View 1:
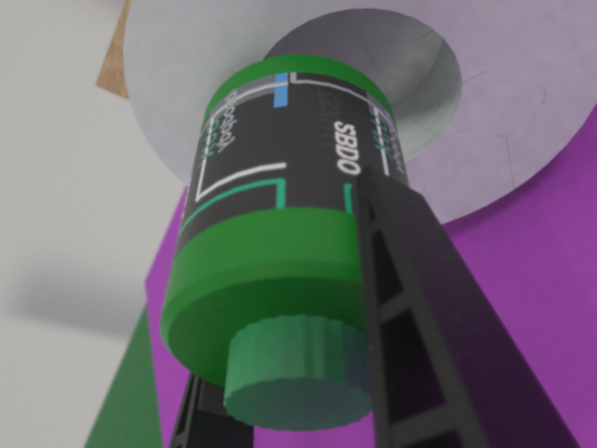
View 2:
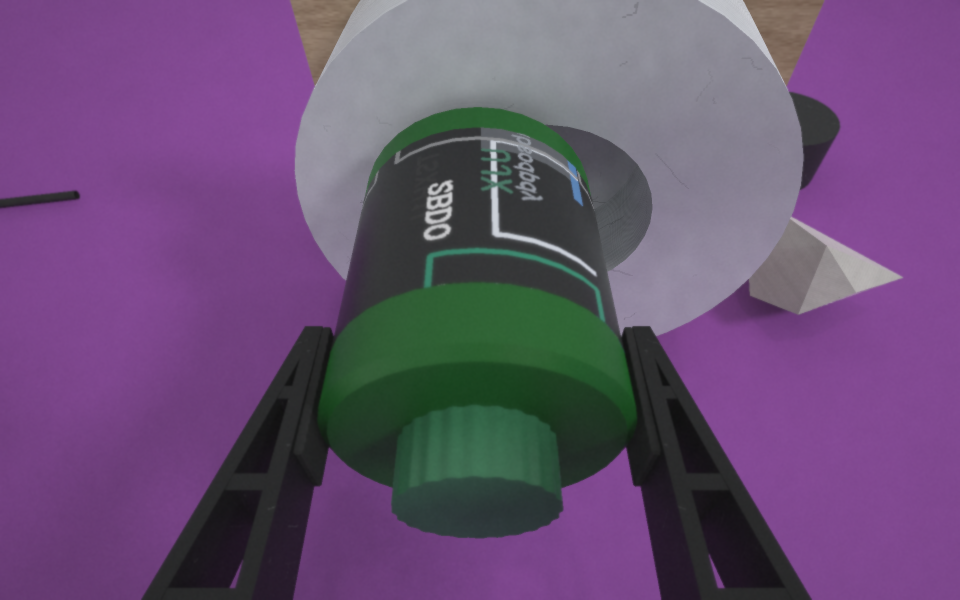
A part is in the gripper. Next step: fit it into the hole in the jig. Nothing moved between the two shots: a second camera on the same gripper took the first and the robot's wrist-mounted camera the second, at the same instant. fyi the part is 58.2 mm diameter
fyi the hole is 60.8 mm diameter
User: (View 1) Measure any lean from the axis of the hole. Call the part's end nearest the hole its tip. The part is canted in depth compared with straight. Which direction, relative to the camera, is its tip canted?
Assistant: Away from the camera

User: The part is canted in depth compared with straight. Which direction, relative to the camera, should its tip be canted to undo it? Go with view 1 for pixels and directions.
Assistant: Toward the camera

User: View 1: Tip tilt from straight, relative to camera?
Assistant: 5° away from the camera.

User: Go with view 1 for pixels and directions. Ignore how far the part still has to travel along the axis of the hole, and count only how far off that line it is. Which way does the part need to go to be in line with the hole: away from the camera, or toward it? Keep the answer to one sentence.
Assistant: It needs to go toward the camera.

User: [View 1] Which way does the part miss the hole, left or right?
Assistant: left

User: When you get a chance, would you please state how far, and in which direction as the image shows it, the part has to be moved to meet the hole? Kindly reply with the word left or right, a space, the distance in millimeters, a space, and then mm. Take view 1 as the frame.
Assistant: right 16.9 mm
